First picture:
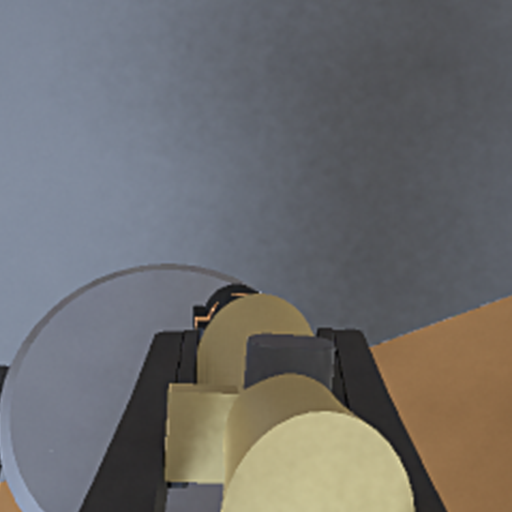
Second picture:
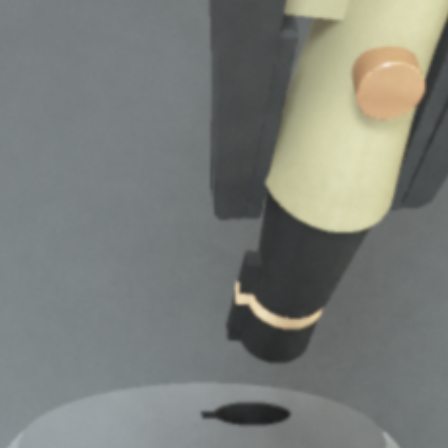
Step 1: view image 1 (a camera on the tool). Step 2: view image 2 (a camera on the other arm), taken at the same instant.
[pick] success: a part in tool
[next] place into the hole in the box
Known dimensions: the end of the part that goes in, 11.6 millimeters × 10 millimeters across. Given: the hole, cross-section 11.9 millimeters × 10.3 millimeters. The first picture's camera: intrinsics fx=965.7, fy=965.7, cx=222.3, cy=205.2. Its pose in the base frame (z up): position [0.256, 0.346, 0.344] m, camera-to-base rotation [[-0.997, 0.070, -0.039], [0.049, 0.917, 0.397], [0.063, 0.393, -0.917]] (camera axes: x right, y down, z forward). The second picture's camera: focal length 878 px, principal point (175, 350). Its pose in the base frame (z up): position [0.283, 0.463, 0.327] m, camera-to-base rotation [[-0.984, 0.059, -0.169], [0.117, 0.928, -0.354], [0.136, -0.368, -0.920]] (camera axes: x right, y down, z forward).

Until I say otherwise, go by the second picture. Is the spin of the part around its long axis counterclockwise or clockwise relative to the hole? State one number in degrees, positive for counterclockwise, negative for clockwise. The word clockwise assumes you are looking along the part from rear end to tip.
0
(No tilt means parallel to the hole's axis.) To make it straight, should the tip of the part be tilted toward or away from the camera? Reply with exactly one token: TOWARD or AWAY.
TOWARD
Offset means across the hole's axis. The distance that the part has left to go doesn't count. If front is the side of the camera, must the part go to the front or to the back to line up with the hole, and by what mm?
To the front, 4 mm.
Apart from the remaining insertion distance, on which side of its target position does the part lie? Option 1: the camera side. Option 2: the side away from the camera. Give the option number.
2
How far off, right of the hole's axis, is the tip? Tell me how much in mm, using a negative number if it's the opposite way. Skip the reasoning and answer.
3
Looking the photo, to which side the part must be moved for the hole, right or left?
Left
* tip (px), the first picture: (236, 315)
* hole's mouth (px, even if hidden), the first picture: (213, 360)
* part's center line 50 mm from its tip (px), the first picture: (278, 429)
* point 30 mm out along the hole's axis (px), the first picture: (210, 273)
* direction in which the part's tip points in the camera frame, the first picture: [-0.07, -0.12, 0.99]
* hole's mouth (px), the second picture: (251, 413)
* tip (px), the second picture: (272, 336)
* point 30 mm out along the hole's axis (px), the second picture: (252, 193)
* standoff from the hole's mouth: 10 mm
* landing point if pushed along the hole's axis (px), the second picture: (271, 405)
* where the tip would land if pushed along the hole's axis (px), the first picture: (235, 342)
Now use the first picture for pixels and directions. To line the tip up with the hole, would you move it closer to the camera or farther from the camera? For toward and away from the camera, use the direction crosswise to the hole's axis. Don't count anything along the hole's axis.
closer
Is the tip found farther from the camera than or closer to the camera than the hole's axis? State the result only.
farther
